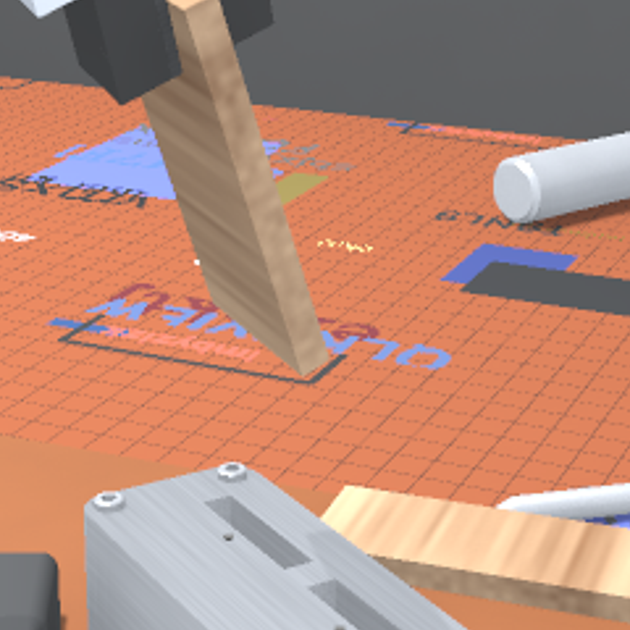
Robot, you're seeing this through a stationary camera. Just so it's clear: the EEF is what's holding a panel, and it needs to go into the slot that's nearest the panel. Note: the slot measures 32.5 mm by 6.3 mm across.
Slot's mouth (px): (256,530)
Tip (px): (269,331)
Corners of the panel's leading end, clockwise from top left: (213,303), (239,288), (330,360), (302,377)
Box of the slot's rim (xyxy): [202, 495, 313, 569]
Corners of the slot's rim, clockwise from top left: (202,502), (230,495), (313,561), (284,569)
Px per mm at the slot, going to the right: 5.2
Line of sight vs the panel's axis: 53°
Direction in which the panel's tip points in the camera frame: [0.24, 0.79, 0.57]
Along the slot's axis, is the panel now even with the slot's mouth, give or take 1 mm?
No
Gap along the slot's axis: 42.7 mm
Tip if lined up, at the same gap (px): (255,323)
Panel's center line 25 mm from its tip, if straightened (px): (269,200)
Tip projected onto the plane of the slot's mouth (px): (269,541)
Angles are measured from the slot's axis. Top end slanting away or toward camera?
toward
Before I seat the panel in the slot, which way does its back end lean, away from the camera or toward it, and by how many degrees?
Toward the camera, by 18 degrees.
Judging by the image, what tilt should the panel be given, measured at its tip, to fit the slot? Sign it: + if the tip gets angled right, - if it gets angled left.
-15°
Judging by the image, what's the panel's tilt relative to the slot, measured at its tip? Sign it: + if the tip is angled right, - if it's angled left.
15°
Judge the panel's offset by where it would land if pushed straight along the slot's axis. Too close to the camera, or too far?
Too close.
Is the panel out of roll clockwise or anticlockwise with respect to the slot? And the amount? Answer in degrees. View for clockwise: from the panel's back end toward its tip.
0°
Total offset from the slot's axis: 5.1 mm
